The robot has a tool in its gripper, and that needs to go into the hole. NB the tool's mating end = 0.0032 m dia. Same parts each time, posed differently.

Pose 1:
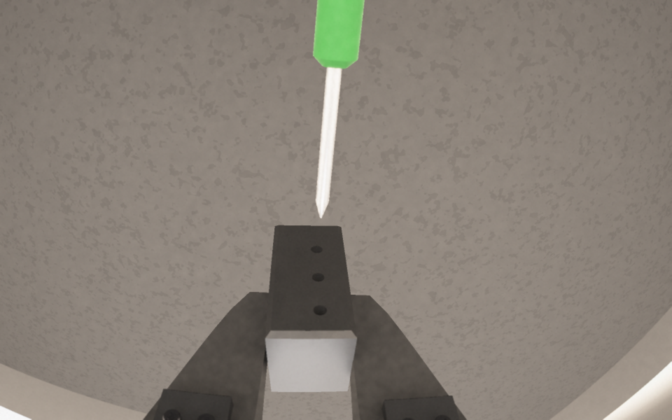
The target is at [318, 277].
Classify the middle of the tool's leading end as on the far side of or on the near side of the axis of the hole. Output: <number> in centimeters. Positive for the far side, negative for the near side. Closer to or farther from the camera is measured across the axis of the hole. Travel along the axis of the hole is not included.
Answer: -0.12

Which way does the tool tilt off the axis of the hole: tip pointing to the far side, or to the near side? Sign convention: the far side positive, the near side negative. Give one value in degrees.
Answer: -1

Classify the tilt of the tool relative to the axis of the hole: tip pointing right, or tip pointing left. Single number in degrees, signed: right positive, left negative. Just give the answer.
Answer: -2

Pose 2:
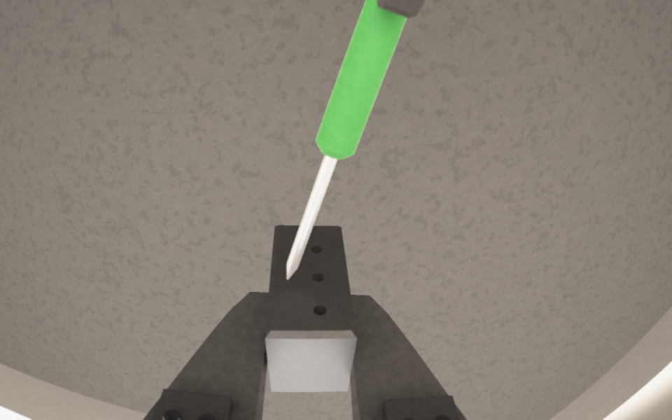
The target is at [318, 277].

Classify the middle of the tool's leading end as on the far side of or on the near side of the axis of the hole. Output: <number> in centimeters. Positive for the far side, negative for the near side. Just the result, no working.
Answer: -0.40

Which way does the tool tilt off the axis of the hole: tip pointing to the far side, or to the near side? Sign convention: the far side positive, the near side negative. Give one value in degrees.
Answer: -4

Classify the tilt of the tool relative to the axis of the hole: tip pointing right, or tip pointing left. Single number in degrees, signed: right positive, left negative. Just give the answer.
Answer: -16

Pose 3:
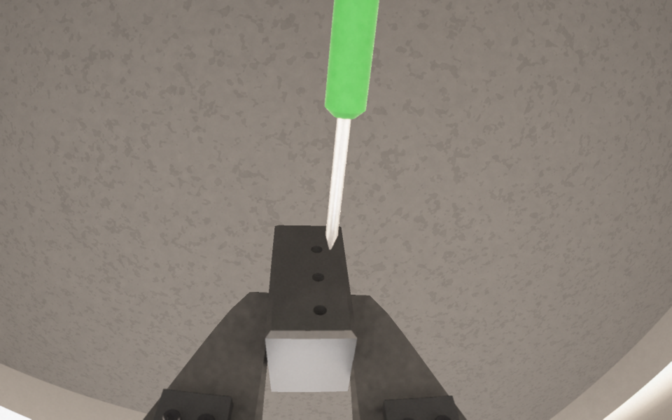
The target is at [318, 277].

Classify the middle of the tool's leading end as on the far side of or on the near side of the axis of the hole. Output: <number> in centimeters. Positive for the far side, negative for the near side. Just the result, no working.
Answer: 0.13

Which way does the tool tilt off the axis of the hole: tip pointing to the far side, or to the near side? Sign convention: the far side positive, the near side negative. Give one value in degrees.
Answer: -2

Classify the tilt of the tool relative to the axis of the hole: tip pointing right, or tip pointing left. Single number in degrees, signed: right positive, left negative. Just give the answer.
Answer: -2

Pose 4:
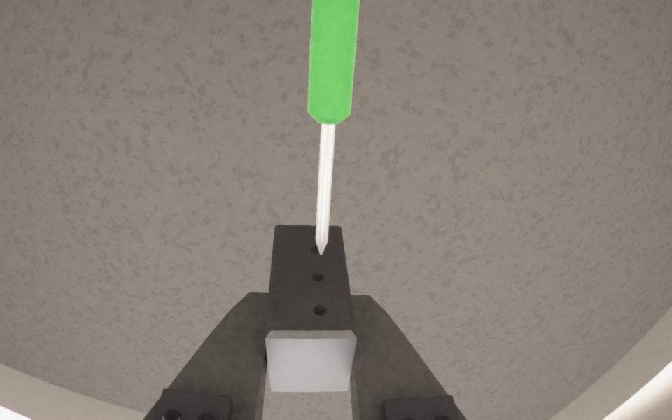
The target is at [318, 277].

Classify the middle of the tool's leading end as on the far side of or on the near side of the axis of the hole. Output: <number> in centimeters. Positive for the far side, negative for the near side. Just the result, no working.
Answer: -0.10

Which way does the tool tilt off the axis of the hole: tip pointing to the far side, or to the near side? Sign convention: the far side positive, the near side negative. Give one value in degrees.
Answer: 0

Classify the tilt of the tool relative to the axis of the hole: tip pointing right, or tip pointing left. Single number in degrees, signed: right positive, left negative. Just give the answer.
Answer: 0

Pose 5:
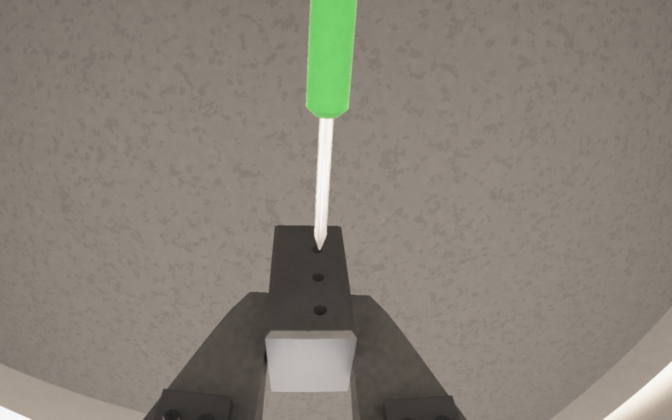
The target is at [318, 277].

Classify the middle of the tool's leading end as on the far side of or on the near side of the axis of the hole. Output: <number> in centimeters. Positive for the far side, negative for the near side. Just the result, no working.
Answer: 0.00

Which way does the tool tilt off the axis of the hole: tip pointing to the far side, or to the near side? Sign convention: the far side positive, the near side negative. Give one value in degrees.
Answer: 0

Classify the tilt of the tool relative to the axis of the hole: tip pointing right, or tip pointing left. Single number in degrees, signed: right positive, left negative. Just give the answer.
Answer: 0

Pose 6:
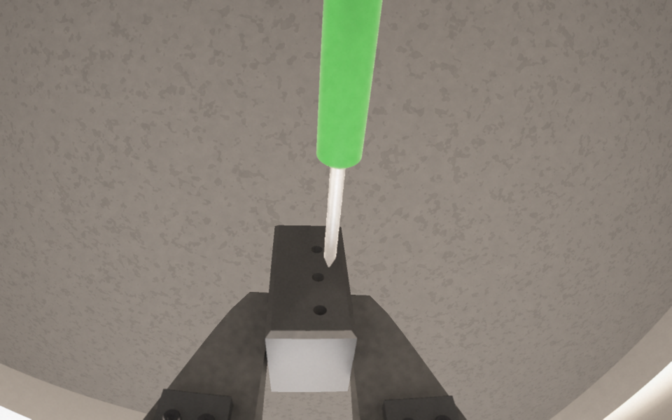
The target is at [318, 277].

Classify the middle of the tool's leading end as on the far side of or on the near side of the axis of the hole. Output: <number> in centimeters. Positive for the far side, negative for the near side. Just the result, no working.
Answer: 0.02

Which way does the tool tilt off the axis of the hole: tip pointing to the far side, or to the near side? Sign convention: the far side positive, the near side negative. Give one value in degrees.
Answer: 13

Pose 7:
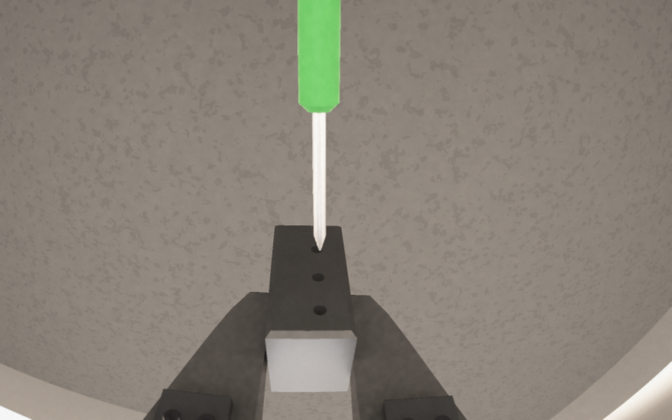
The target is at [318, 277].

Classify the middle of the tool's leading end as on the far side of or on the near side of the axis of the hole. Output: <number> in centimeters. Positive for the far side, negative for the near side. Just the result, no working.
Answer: -0.01

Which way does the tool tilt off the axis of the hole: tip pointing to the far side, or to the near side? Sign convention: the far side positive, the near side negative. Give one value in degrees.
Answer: -6

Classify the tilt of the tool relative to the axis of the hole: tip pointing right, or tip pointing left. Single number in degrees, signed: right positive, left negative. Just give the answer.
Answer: 3
